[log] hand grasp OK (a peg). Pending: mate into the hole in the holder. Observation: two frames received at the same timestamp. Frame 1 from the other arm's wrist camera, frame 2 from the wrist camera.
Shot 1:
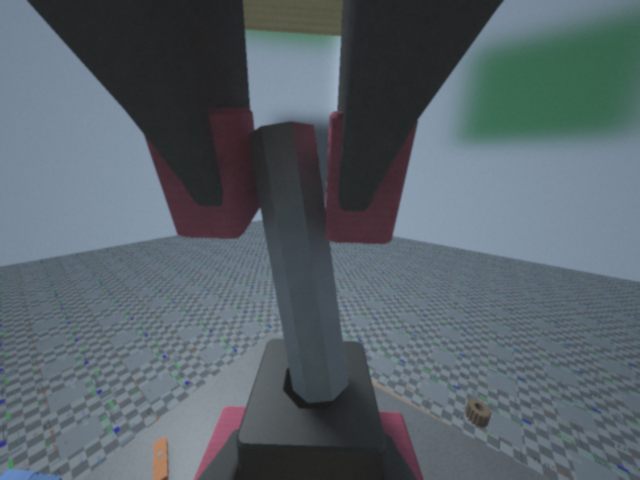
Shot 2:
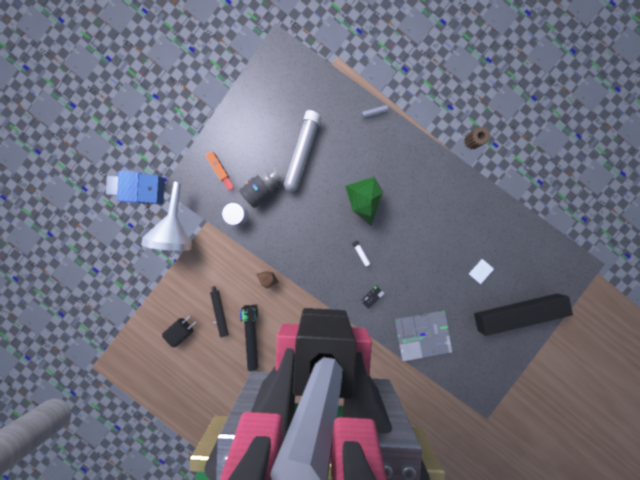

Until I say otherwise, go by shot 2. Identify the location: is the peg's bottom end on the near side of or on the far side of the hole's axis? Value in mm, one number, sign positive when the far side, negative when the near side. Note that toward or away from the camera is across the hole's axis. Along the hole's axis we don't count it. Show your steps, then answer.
Shot 2: tip at [328, 372], hole at [324, 368]
Shot 1: tip at [321, 378], hole at [313, 379]
Let g be the gap along the axis, d the offset away from shot 2's camera, and s the offset to the right in shot 2
s ≈ 1.2 mm
In shot 2 it looks 1.3 mm out along the axis: 0.52 g + 0.85 d - 0.01 s = 1.3
In shot 1 it looks 0.3 mm out along the axis: 0.67 g - 0.74 d + 0.07 s = 0.3
Solving: g = 1.2 mm, d = 0.8 mm
Answer: 0.8
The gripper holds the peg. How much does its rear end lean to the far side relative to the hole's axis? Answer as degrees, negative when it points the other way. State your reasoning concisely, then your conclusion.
Tip at [328, 372]
30 mm back along its center line: [309, 444]
If it were straight, that would be at [333, 464]
The difference has a component of 18.5 px to the near side
At about 4.8 px/mm, that's 18.5 / 4.8 = 3.9 mm
Its rear end leans asin(3.9 / 30) = 7° that way, so its tip points to the far side
Answer: -7
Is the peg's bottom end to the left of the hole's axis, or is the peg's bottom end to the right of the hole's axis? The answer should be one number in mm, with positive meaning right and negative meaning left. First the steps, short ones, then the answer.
Tip at [328, 372], hole at [324, 368]
Gap along the axis ≈ 1.1 mm
Pushed straight in, it lands at [328, 370]
Its miss has a component of 3.5 px right
Scale that way ≈ 2.95 px/mm
Offset = 3.5 / 2.95 = 1.2 mm
Answer: 1.2
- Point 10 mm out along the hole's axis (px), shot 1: [315, 332]
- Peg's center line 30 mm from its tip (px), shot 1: [293, 203]
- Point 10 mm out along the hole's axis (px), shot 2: [325, 388]
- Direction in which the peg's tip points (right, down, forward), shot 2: [0.17, 0.09, 0.98]
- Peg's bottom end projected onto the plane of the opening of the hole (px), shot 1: [320, 383]
